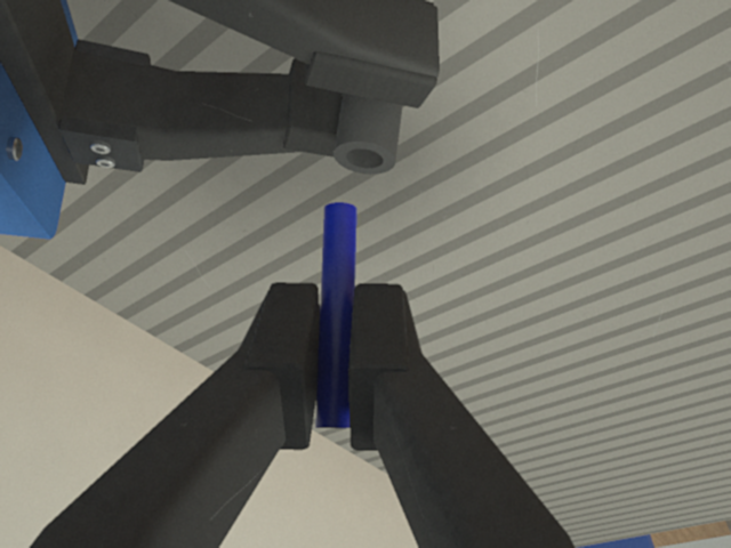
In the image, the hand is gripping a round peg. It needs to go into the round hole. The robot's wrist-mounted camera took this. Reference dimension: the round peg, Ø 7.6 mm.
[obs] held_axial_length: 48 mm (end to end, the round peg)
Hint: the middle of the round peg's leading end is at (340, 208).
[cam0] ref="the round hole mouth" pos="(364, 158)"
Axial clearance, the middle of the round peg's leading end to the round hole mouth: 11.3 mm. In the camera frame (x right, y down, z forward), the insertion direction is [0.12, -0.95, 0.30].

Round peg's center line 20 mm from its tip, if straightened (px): (327, 292)
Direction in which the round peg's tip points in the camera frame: [0.01, -0.96, 0.27]
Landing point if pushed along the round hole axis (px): (347, 165)
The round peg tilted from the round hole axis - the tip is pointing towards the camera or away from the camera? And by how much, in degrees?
1 degree towards
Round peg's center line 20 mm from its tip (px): (337, 293)
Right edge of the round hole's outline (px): (383, 161)
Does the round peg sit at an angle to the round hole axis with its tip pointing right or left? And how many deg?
7 degrees left
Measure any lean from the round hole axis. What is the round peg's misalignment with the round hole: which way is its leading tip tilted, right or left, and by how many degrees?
Left, 7 degrees
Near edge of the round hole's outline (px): (366, 149)
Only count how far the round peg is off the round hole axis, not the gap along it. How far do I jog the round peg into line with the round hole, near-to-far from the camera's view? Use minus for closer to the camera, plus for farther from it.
-4.2 mm
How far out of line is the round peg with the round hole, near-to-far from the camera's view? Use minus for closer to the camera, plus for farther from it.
+4.2 mm
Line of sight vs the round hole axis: 60 degrees
